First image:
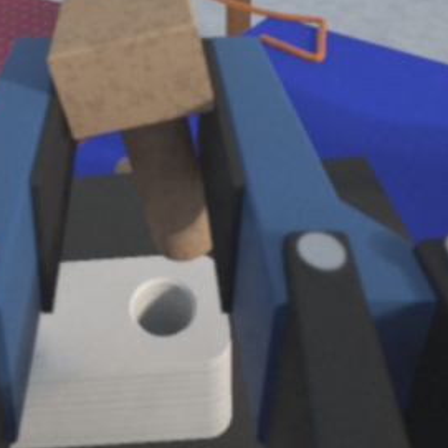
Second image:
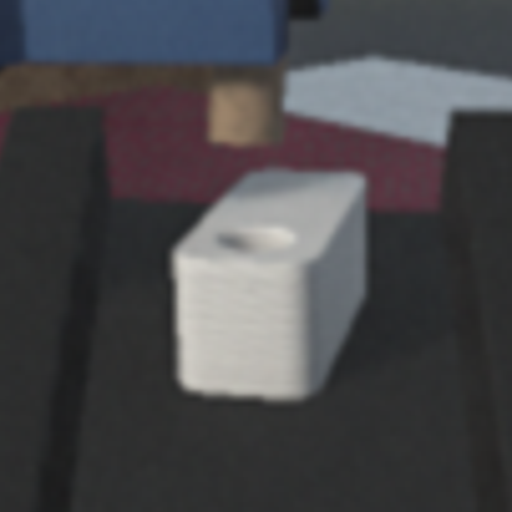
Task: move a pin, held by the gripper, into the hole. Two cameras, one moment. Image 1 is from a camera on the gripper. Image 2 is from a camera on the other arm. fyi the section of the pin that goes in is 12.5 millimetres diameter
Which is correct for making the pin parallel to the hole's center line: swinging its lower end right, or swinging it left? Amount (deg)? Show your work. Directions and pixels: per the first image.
Lower end at (185, 235)
50 mm back along its center line: (123, 16)
If it were straight, that would be at (172, 9)
The difference has a component of 49.5 px left
At about 6.08 px/mm, that's 49.5 / 6.08 = 8.1 mm
Its top leans asin(8.1 / 50) = 9° that way, so its lower end points right
Answer: 9° left

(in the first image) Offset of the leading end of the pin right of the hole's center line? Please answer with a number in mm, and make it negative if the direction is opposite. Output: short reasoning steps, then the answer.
Lower end at (185, 235), hole at (163, 305)
Gap along the axis ≈ 19.1 mm
Pushed straight in, it lands at (189, 302)
Its miss has a component of 26.0 px right
Scale that way ≈ 4.72 px/mm
Offset = 26.0 / 4.72 = 5.5 mm
Answer: 5.5
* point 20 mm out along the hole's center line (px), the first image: (157, 235)
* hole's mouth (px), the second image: (255, 238)
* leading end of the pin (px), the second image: (247, 141)
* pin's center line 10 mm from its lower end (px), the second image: (248, 82)
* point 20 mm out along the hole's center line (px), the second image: (252, 128)
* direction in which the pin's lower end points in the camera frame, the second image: [-0.02, 1.00, 0.05]
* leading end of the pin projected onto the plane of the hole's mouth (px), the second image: (250, 248)

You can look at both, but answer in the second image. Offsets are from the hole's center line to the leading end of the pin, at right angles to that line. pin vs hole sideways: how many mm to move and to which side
1.0 mm, right

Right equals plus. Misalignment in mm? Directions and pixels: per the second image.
-1.0 mm

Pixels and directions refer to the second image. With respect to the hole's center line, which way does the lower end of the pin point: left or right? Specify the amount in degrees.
2° left
